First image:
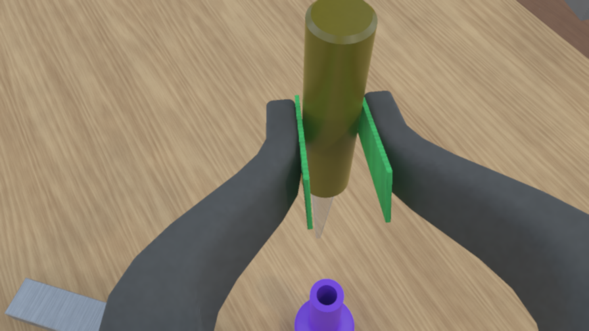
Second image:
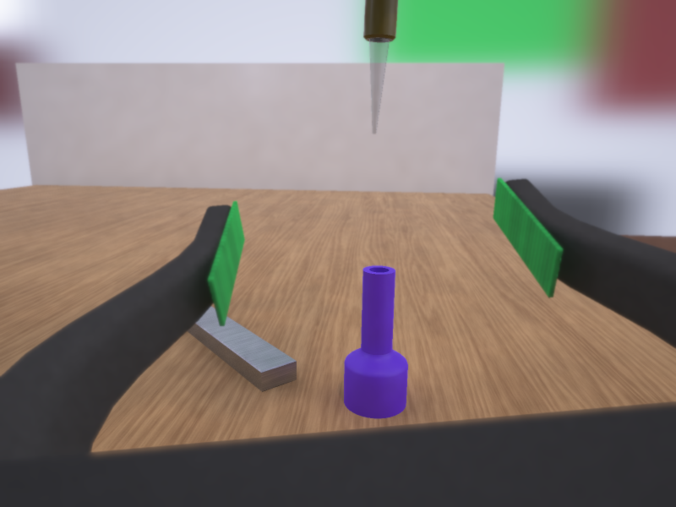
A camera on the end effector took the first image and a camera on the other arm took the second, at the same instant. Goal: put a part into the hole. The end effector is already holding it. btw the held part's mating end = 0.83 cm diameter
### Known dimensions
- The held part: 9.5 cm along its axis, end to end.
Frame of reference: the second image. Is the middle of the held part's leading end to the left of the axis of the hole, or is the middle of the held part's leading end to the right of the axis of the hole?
Left

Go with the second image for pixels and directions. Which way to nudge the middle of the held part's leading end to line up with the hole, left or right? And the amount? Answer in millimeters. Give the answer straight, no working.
Right, 4 mm

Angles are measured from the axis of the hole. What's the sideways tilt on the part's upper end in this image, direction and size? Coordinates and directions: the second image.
Right, 2°

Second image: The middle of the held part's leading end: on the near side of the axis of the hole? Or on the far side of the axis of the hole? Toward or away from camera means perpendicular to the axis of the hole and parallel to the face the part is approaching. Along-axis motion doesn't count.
Far side

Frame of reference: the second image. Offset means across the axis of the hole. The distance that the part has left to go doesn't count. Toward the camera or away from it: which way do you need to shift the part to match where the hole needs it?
Toward

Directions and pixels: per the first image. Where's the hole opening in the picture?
[326, 295]

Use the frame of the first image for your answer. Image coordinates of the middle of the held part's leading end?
[318, 236]

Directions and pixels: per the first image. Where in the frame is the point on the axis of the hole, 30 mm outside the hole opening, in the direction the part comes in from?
[329, 269]

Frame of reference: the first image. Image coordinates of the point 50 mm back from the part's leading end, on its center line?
[327, 153]

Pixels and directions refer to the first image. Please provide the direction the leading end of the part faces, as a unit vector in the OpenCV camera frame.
[-0.01, 0.55, 0.84]

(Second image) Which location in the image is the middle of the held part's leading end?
[374, 133]

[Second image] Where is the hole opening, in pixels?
[379, 269]

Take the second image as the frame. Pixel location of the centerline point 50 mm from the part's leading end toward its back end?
[381, 6]

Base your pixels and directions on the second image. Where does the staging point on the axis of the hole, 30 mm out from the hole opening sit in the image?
[381, 204]

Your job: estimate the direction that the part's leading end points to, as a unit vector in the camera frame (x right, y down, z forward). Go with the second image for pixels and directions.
[-0.04, 0.97, 0.25]

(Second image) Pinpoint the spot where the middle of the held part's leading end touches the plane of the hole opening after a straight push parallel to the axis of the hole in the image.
[370, 268]

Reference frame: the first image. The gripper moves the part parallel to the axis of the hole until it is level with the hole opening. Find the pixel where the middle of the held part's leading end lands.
[316, 295]

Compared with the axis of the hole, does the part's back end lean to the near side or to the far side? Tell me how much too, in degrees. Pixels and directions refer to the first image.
0°
